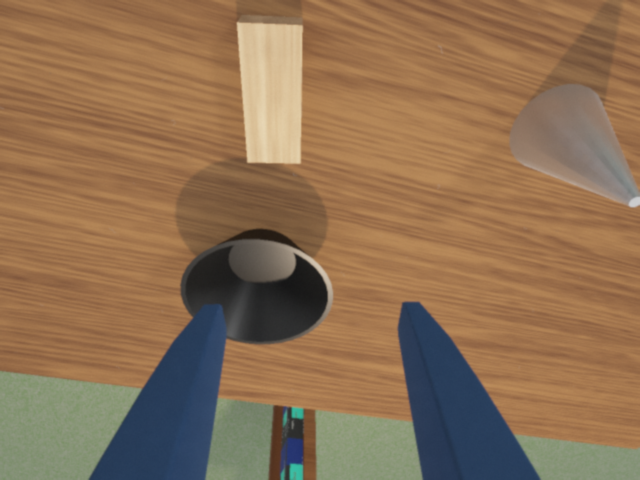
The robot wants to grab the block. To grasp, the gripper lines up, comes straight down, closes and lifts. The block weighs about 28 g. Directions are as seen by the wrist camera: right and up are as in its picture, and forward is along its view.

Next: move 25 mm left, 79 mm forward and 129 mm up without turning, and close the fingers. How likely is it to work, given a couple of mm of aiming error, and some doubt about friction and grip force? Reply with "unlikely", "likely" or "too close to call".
likely

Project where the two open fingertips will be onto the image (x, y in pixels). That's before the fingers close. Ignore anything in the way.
[211, 45] and [324, 45]

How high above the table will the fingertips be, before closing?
11 mm
